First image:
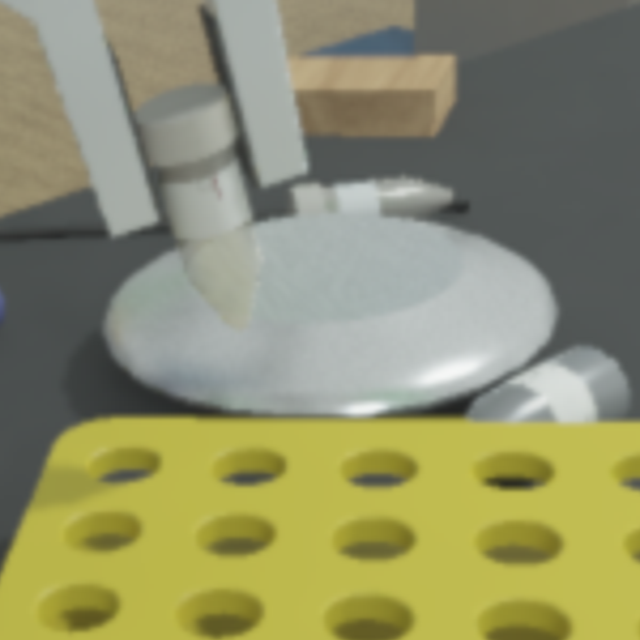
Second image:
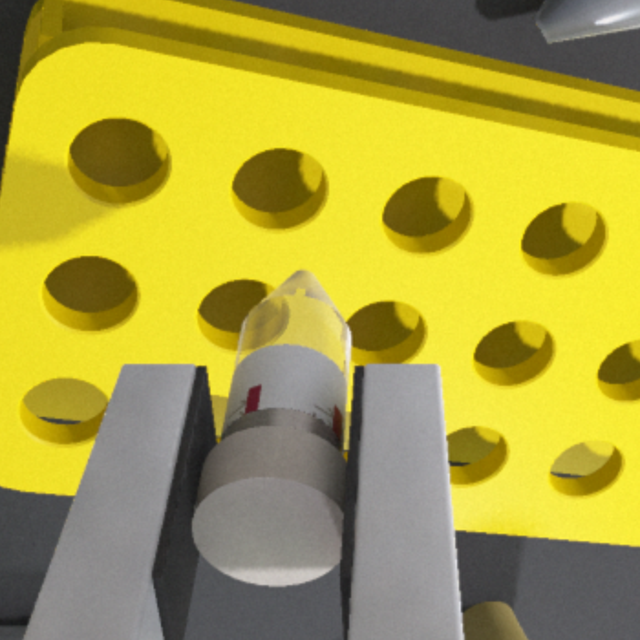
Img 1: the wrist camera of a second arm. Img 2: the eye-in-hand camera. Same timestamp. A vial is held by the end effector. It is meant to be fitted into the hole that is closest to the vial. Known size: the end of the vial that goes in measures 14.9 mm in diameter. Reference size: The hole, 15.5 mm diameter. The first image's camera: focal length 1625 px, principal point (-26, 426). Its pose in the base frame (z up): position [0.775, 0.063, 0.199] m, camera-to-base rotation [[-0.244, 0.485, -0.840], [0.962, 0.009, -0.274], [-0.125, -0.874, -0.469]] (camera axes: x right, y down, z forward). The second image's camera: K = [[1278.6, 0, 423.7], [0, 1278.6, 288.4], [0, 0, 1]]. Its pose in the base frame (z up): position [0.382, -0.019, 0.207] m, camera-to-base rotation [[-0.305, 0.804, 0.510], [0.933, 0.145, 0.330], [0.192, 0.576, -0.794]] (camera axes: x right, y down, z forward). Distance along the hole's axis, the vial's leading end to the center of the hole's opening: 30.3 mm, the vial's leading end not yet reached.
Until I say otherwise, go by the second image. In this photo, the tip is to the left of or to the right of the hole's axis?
Right

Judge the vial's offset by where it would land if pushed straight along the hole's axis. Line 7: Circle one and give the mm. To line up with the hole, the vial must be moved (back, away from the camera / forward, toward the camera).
Back, away from the camera, 3.3 mm

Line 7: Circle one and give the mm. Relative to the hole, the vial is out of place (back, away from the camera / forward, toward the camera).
Forward, toward the camera, 3.3 mm

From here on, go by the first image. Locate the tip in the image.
(240, 326)

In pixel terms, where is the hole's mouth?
(248, 465)

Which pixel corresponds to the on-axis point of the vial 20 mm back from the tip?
(216, 237)

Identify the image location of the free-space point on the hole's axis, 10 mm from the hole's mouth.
(245, 423)

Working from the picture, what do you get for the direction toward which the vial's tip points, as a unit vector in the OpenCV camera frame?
[0.31, 0.83, 0.47]

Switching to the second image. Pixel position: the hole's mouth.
(279, 191)

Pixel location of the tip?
(303, 280)

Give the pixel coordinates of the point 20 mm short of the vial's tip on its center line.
(291, 370)

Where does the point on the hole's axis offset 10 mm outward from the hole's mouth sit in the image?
(285, 224)

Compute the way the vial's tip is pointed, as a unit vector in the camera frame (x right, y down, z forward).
[0.00, -0.60, 0.80]

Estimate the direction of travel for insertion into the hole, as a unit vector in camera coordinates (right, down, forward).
[-0.19, -0.58, 0.79]

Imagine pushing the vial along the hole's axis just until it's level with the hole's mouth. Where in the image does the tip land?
(281, 173)

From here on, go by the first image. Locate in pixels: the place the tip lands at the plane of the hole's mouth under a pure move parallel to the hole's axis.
(247, 457)
